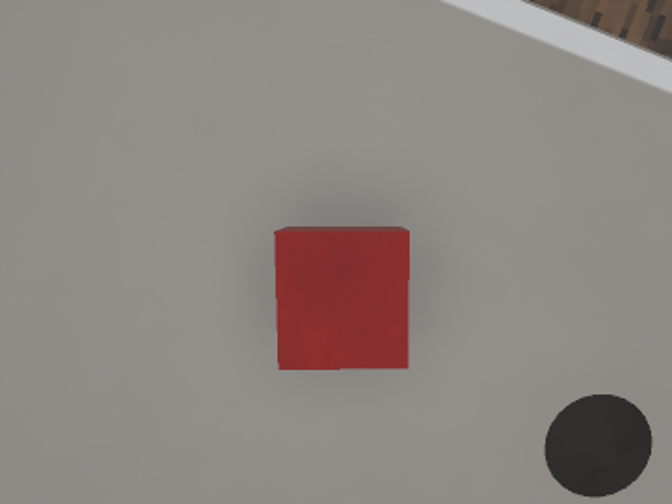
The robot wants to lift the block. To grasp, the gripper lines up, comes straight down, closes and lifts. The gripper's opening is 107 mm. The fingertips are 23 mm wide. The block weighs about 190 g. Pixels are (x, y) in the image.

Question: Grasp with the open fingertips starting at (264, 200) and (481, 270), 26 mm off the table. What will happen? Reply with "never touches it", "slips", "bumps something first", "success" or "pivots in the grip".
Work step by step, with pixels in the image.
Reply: Way in: clear.
The fingers overlap it by 37 mm from their tips.
Width at the pads: 57 mm
Once gripped, the pads press on it about 5° from head-on.
Weight: about 190 g
Center of mass: (343, 292), 27 mm horizontally from the middle of where it's gripped
The pads can hold that.
Answer: success
